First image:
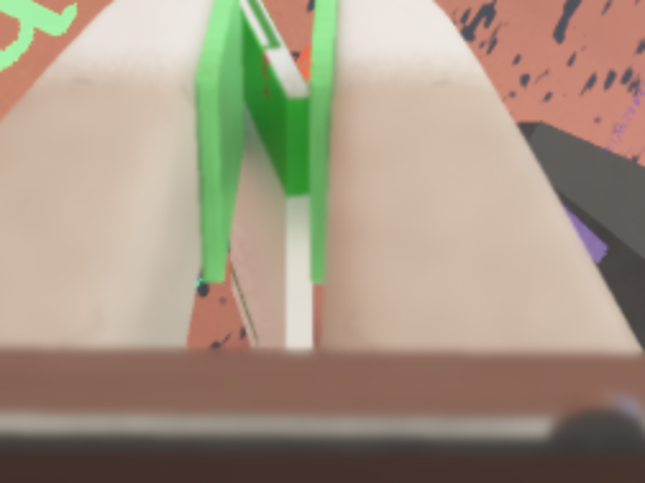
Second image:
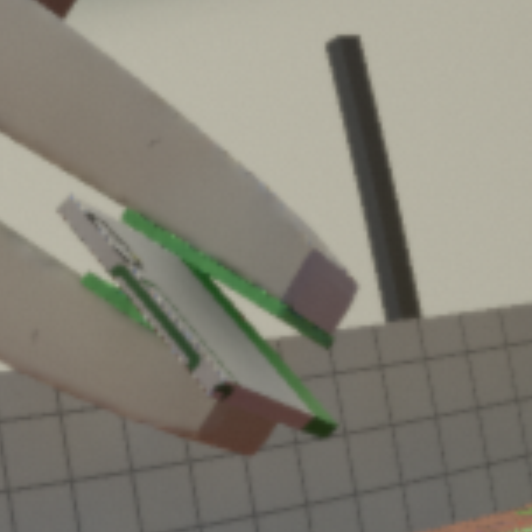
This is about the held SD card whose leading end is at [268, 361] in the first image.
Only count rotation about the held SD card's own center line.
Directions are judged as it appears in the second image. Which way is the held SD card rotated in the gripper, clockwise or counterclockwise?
clockwise
